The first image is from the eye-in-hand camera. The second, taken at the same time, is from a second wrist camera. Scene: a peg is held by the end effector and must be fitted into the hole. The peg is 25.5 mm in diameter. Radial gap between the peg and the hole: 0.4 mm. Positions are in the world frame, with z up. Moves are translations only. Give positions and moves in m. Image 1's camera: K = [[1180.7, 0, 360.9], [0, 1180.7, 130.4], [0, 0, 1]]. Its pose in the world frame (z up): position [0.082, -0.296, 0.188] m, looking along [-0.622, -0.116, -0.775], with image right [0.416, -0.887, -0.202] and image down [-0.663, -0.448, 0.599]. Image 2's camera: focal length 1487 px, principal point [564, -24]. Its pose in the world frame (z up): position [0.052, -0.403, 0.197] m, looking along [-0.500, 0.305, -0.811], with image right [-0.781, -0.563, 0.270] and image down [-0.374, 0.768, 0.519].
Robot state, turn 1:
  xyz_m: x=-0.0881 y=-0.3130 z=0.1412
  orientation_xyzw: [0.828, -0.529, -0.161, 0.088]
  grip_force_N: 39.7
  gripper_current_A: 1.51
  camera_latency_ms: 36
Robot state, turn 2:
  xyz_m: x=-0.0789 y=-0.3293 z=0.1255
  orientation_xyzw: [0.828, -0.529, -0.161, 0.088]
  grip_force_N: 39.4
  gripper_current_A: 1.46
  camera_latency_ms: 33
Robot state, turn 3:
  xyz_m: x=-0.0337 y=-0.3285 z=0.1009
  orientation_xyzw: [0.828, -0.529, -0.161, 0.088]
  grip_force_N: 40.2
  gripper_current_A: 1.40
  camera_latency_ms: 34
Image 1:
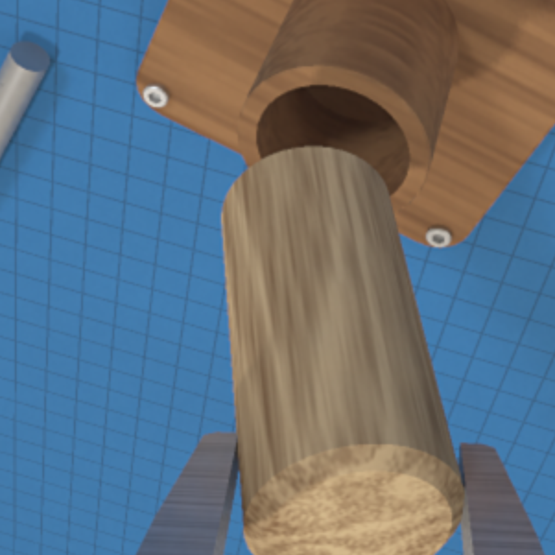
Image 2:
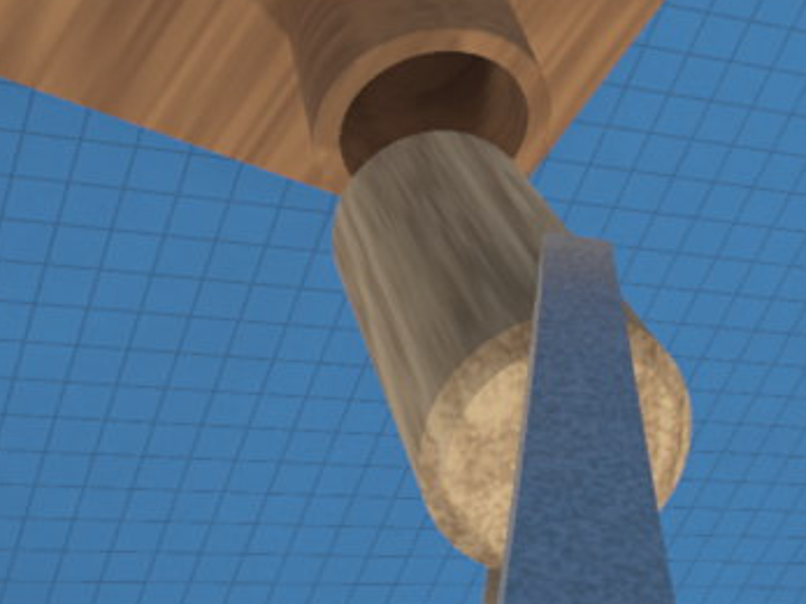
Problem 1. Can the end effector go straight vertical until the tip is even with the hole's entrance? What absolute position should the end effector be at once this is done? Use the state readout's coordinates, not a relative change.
x=-0.0337 y=-0.3285 z=0.0812
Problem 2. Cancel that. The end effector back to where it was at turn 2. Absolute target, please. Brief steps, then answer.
Now at x=-0.0337 y=-0.3285 z=0.1009
Move by x=-0.0452 y=-0.0008 z=0.0246
x: -0.0337 - 0.0452 = -0.0789
y: -0.3285 - 0.0008 = -0.3293
z: 0.1009 + 0.0246 = 0.1255
Final answer: x=-0.0789 y=-0.3293 z=0.1255
